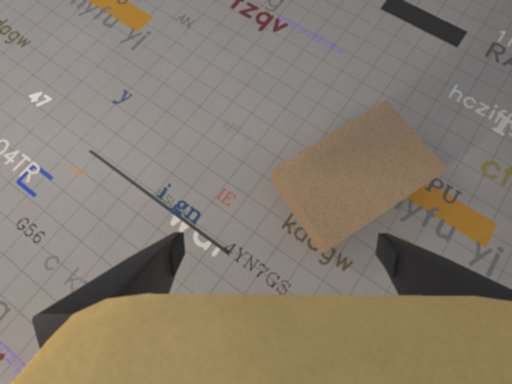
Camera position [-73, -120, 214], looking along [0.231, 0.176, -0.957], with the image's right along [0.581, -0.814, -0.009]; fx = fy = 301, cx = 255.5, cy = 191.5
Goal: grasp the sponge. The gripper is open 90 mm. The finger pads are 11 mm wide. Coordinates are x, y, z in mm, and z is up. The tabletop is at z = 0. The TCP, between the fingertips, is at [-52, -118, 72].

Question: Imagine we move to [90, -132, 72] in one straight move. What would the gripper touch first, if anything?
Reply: Nothing

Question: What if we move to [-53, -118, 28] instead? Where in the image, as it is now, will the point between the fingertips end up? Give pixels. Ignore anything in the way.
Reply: [274, 253]

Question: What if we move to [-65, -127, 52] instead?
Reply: [279, 279]
